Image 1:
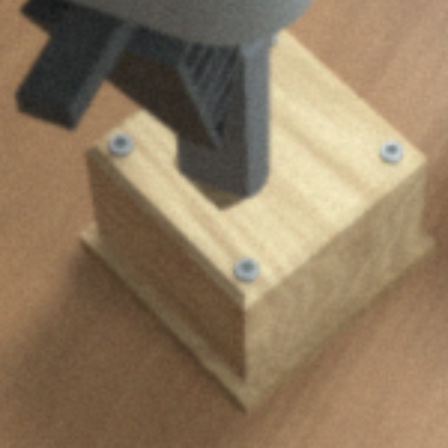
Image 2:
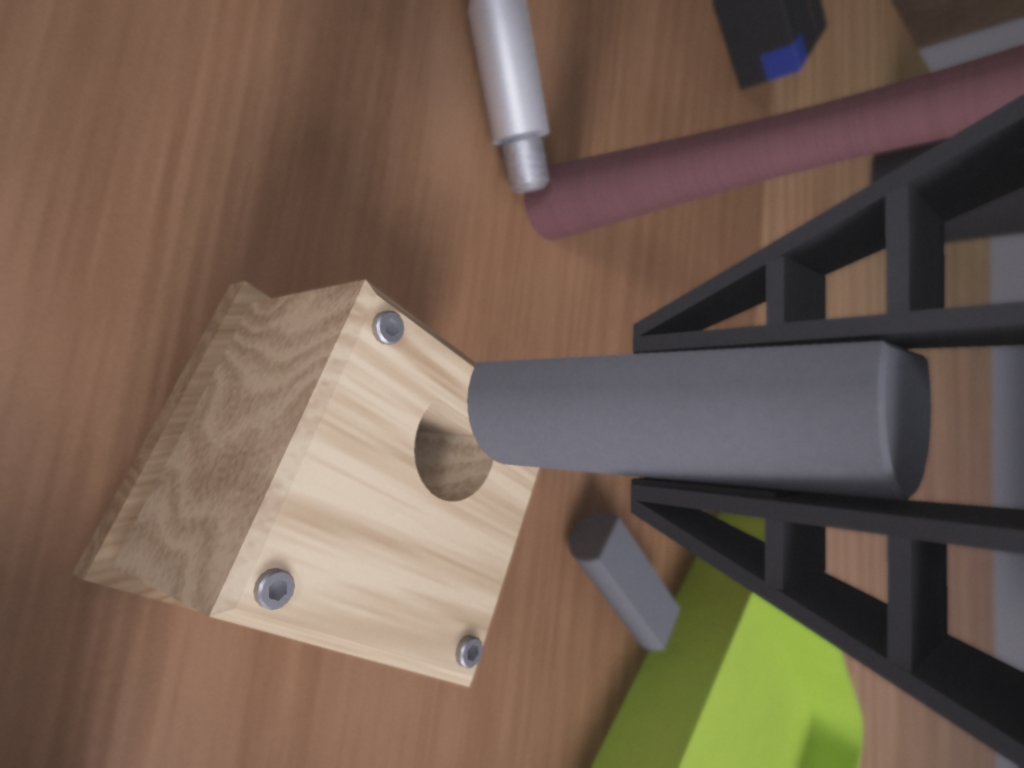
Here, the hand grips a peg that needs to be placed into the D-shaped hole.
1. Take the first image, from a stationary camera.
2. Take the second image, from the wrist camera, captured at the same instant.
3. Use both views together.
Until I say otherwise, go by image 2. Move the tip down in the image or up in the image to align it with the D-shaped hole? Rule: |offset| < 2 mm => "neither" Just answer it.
Down
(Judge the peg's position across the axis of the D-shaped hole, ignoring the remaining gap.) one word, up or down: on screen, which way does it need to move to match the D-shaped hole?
down
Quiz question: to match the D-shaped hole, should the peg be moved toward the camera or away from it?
Away from it
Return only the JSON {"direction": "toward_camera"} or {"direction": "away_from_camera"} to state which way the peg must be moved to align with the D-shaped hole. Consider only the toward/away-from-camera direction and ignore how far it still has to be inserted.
{"direction": "away_from_camera"}
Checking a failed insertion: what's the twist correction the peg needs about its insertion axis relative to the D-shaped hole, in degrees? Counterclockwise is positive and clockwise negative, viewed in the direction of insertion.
-25°
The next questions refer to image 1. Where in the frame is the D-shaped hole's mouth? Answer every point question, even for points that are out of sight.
(214, 172)
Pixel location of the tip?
(224, 167)
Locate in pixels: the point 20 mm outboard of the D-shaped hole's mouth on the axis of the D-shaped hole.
(211, 122)
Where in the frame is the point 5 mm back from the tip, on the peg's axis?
(224, 154)
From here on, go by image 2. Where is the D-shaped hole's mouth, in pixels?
(457, 446)
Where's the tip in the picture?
(510, 401)
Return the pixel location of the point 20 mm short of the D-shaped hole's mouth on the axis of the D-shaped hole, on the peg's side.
(548, 452)
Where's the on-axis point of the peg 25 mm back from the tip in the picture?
(663, 402)
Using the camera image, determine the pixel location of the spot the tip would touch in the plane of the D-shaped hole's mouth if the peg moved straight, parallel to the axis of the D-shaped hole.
(430, 401)
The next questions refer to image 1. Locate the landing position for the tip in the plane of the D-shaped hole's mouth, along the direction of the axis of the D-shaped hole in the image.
(226, 211)
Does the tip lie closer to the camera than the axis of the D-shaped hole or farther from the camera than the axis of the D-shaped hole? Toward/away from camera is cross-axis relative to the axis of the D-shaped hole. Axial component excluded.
Closer
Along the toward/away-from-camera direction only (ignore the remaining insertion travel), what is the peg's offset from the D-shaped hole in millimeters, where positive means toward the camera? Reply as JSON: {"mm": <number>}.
{"mm": 9.4}
